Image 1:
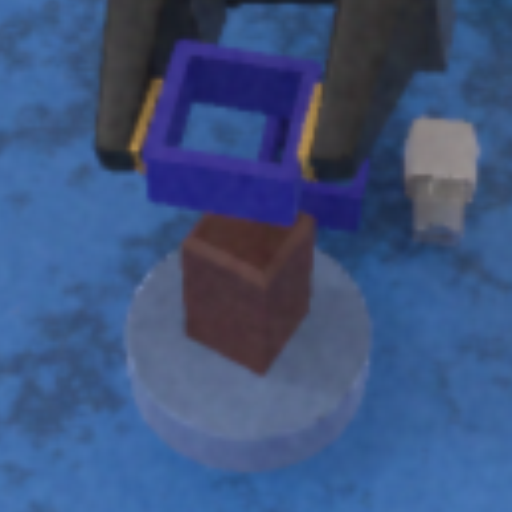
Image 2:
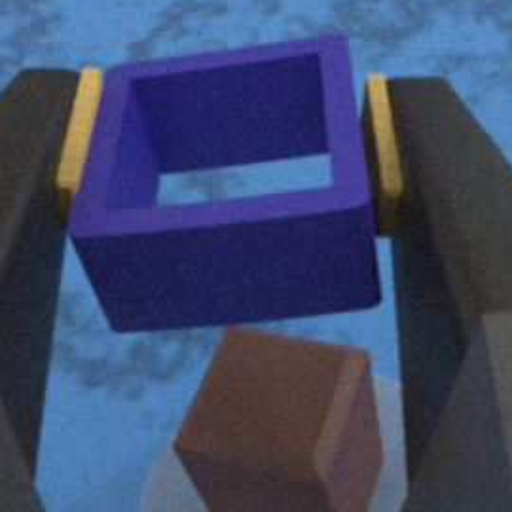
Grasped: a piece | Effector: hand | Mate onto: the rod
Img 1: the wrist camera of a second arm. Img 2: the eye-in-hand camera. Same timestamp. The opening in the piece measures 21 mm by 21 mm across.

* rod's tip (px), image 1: x=248, y=225
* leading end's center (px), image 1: x=235, y=155
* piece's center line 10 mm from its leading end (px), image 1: x=234, y=123
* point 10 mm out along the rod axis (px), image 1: x=249, y=195
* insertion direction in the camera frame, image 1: [-0.03, 0.54, 0.84]
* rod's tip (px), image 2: x=269, y=391
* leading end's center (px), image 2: x=245, y=228
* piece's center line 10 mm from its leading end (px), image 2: x=228, y=160
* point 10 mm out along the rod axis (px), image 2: x=256, y=351
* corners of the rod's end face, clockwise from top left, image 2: x=232, y=329, x=349, y=350, x=311, y=459, x=187, y=430
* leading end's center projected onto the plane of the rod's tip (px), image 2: x=283, y=361
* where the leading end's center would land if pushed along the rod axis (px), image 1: x=235, y=242
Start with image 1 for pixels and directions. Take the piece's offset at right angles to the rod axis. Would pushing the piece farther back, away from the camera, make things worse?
No
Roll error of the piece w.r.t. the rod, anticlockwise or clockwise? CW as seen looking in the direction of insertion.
anticlockwise
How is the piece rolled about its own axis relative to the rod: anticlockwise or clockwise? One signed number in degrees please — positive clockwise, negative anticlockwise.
-20
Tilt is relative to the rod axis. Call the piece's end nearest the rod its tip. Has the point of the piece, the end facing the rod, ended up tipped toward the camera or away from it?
Away from it
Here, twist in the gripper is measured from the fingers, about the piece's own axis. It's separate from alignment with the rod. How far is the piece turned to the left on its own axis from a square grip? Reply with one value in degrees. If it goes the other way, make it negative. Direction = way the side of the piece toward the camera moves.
0
